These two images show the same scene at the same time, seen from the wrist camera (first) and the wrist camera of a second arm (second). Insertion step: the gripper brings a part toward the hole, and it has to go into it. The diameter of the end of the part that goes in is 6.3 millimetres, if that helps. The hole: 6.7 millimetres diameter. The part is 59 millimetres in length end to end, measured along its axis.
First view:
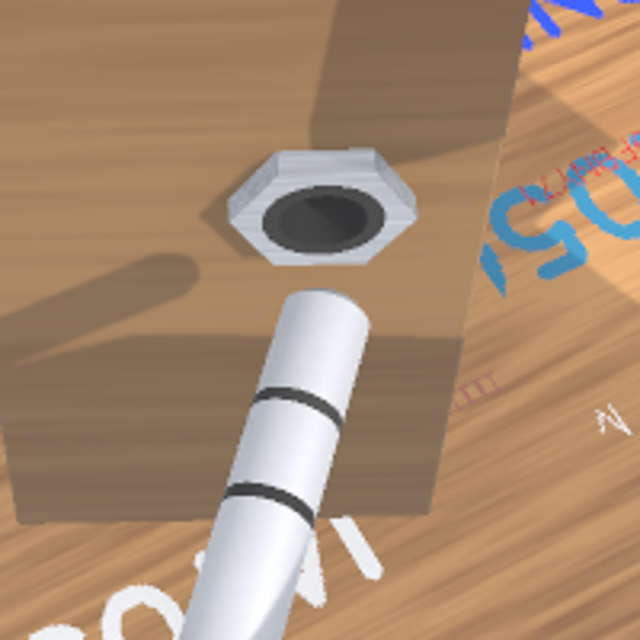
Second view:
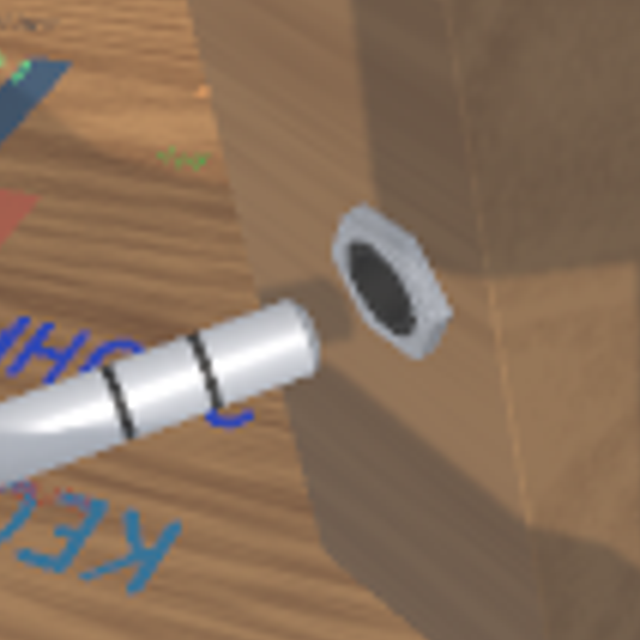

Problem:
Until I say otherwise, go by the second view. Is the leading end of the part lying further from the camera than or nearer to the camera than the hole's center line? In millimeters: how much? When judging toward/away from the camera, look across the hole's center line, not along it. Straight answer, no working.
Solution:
0 mm

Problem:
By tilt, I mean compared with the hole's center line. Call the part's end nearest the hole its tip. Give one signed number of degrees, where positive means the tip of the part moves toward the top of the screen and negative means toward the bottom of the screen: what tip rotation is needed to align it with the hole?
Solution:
12.7

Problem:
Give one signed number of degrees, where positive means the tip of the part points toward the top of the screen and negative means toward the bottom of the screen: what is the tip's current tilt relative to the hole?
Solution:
-12.7

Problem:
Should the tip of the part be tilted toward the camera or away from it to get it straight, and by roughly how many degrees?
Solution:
Away from the camera, 13.1°

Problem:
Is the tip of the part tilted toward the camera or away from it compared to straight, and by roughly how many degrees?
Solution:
Toward the camera, 13.1°
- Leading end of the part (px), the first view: (329, 305)
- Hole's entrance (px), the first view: (323, 220)
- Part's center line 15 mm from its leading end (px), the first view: (275, 487)
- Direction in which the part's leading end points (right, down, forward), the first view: [0.30, -0.75, 0.59]
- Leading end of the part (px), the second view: (311, 332)
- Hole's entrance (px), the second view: (380, 288)
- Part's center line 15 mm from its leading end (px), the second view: (140, 394)
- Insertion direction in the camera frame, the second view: [0.71, -0.47, 0.52]
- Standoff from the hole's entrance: 7 mm
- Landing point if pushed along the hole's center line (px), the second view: (380, 288)
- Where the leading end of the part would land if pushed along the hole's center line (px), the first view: (322, 220)

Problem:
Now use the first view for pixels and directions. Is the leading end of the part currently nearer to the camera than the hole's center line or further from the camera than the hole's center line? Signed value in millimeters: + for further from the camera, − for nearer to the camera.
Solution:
0
